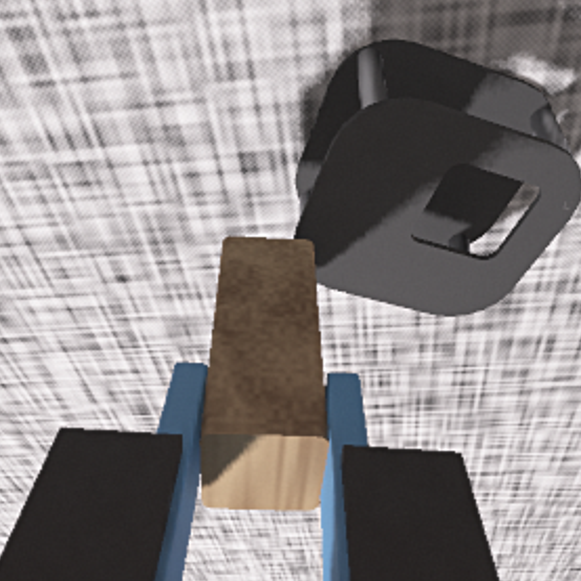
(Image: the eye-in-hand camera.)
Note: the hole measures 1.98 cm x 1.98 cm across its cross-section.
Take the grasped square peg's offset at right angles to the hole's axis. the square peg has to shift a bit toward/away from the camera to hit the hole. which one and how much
toward, 2.9 mm
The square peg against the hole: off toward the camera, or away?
away
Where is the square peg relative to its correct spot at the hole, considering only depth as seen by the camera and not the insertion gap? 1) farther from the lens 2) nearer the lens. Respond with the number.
1
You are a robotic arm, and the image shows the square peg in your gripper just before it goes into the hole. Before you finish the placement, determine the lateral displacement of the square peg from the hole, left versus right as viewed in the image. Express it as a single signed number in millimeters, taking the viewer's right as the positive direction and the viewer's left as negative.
-41.4 mm
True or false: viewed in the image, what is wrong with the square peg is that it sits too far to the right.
False
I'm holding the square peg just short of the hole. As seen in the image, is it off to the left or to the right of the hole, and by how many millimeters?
To the left, 41.4 mm
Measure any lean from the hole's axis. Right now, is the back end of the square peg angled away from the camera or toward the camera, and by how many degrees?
Toward the camera, 7 degrees
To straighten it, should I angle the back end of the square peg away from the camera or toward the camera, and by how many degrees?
Away from the camera, 7 degrees
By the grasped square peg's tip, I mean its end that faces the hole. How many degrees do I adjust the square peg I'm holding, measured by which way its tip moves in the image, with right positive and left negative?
4°
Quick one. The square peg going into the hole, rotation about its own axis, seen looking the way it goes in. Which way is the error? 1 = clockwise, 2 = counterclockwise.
2
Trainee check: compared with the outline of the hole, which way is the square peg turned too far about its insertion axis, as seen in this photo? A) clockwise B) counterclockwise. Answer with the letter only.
B
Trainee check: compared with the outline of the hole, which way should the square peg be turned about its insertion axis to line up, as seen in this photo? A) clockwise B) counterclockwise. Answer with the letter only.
A
